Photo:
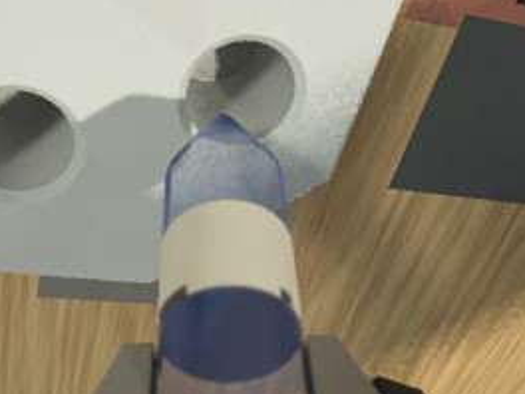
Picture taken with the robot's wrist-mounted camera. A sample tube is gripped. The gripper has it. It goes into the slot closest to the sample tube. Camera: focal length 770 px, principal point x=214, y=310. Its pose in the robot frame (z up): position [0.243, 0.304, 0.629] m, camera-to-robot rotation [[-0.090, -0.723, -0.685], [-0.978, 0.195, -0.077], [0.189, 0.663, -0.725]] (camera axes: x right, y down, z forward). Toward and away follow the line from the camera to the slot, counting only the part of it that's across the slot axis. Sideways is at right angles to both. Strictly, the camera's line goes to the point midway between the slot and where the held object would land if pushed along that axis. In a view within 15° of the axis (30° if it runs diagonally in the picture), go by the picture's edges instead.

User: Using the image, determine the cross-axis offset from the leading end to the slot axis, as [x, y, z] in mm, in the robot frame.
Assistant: [-1.7, -6.3, 0.0]
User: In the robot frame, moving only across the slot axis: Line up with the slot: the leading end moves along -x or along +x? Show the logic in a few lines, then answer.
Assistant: Move right ≈ 5.6 mm, along [0.29, -0.96, 0.00]
Move farther from the camera ≈ 3.5 mm, along [-0.96, -0.29, 0.00]
x: 5.6 × 0.29 + 3.5 × -0.96 = -1.7 mm
So: -x
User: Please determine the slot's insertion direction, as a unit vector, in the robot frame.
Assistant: [0.00, 0.00, -1.00]
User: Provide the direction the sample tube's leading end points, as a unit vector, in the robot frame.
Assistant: [0.05, -0.18, -0.98]
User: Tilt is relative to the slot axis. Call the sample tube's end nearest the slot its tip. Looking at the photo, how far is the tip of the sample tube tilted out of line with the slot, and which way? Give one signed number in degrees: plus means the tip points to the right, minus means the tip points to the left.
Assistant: 11°
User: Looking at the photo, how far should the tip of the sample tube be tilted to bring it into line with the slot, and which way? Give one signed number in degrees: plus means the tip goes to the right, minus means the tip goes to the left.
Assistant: -11°
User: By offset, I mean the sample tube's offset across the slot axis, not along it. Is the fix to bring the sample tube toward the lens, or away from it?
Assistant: Away from the lens, 3.5 mm.
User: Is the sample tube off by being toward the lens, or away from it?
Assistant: Toward the lens, 3.5 mm.
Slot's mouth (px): x=243, y=99
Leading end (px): x=222, y=125
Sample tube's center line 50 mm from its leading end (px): x=229, y=327
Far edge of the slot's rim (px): x=261, y=143
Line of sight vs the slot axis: 30°
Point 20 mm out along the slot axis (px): x=267, y=152
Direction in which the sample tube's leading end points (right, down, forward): [-0.01, -0.72, 0.69]
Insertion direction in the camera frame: [-0.19, -0.66, 0.72]
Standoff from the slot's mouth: 11.3 mm
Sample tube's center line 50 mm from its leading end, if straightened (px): x=294, y=306
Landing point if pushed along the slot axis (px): x=210, y=97
